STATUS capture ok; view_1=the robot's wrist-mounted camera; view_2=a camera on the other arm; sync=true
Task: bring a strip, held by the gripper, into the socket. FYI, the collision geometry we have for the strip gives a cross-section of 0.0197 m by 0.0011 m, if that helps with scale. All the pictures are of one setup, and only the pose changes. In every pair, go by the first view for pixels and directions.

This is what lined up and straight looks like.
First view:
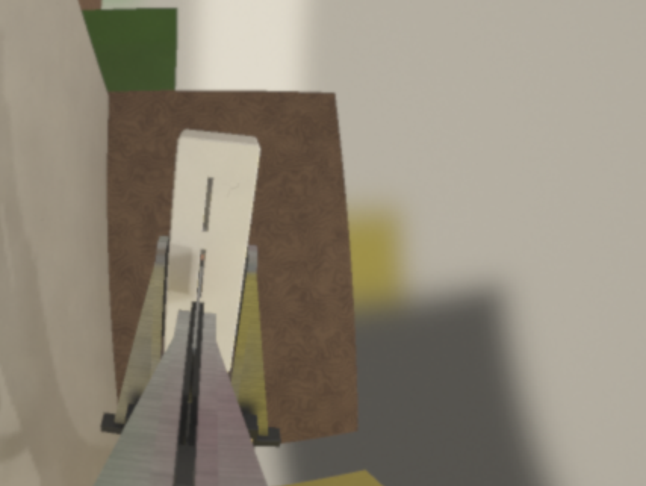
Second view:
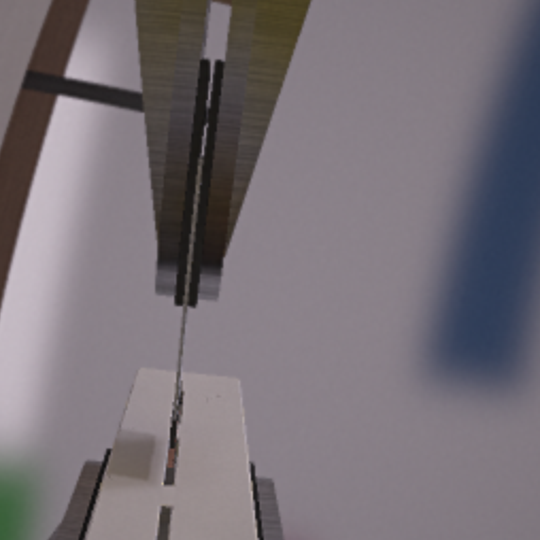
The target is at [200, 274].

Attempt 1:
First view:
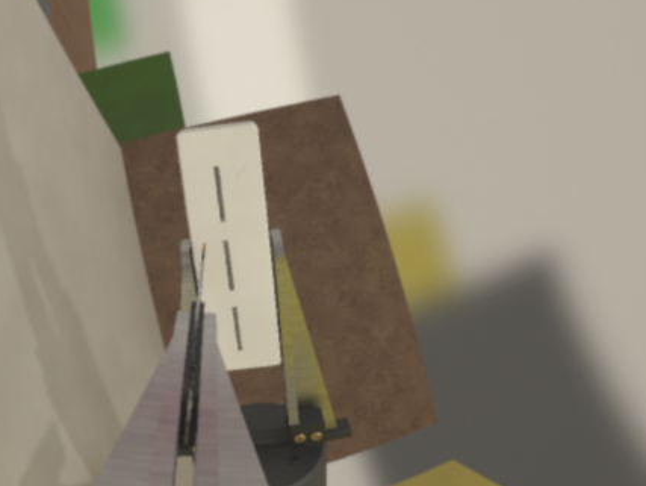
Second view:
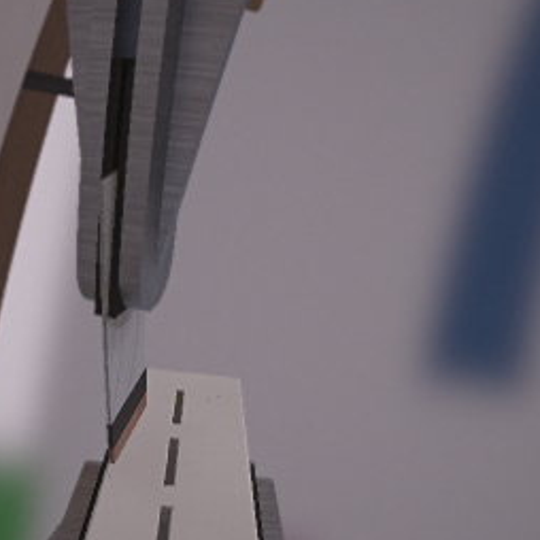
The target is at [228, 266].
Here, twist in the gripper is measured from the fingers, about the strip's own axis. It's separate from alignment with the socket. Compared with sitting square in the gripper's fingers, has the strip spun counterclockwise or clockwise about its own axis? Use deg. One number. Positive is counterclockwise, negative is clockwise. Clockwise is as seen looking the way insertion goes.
0
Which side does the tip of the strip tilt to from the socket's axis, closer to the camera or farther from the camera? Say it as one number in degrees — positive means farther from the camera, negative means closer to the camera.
-15
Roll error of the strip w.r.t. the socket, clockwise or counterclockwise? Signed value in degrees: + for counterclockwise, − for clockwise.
-13
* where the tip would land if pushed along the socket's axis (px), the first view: [202, 261]
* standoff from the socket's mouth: 4 mm

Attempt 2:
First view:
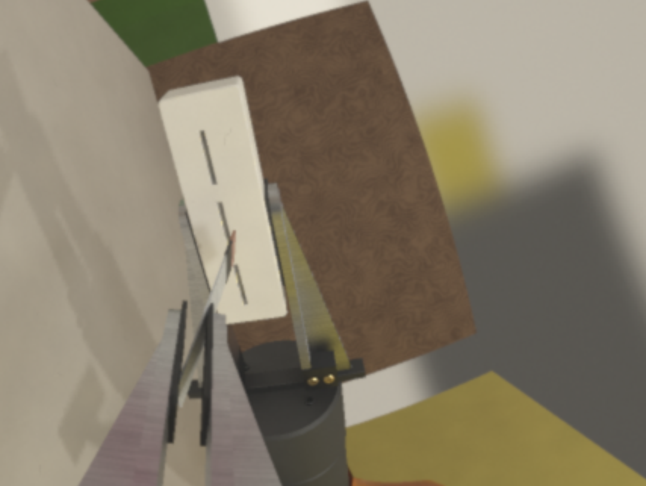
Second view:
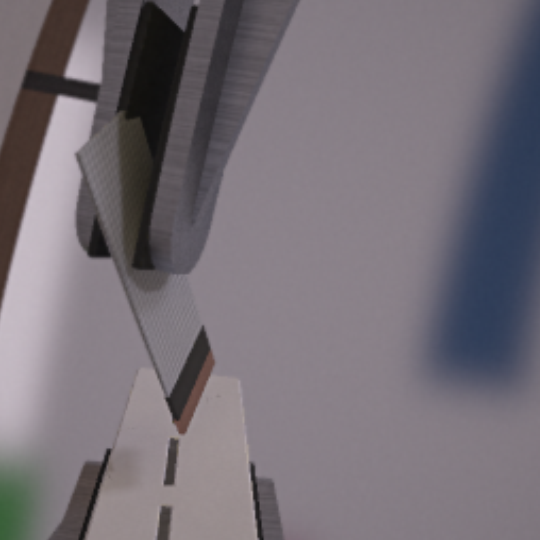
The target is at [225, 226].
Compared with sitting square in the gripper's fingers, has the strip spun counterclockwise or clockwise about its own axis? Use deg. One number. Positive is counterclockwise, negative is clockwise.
5
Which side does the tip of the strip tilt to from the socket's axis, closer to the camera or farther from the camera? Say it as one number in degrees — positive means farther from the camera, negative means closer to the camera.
-27
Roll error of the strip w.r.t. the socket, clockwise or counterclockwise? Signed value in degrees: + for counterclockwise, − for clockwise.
-19
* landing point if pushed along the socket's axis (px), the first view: [235, 225]
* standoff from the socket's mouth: 15 mm

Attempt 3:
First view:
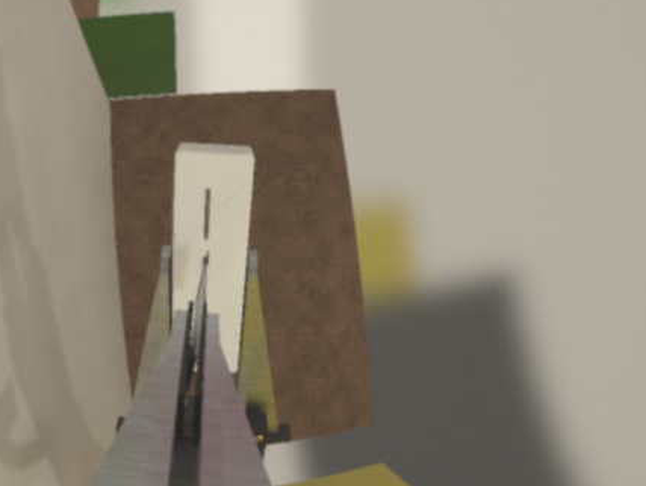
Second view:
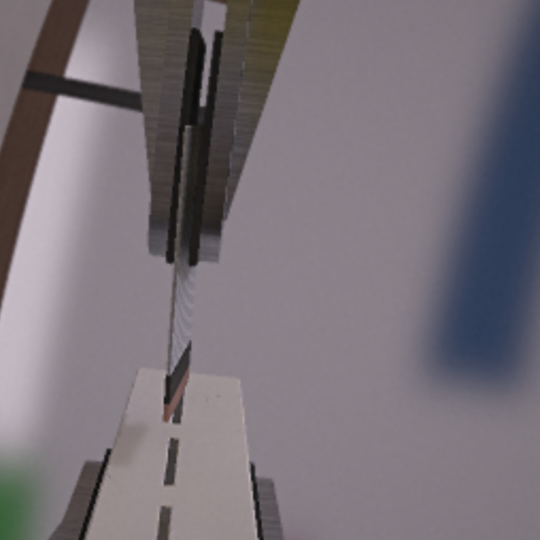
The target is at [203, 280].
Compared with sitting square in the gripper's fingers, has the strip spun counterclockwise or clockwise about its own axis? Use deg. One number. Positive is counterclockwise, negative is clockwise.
-6
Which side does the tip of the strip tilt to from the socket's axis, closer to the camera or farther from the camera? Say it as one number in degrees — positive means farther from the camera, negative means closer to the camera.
-4
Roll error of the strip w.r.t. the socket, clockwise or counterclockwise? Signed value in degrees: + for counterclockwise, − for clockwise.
-9
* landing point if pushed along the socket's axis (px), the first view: [203, 261]
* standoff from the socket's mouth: 10 mm
